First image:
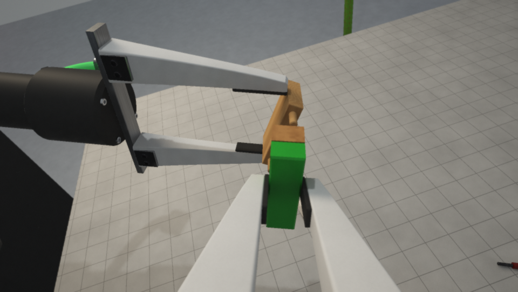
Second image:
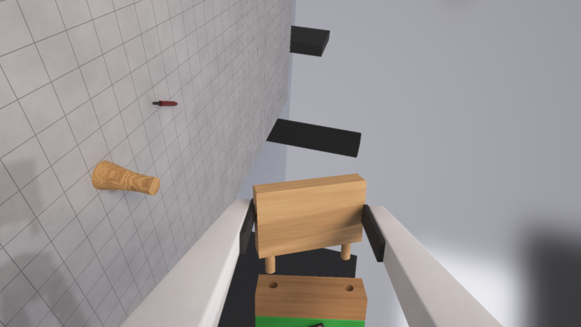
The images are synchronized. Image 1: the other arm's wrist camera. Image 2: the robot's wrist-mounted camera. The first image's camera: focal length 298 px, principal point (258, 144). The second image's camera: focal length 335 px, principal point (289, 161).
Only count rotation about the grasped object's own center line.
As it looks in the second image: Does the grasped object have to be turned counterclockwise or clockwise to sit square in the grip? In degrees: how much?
17 degrees clockwise

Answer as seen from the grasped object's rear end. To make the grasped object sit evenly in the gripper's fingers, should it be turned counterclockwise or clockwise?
clockwise

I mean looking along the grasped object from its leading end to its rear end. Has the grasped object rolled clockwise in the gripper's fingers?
yes

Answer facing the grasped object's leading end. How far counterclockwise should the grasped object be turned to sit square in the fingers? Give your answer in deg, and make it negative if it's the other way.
17
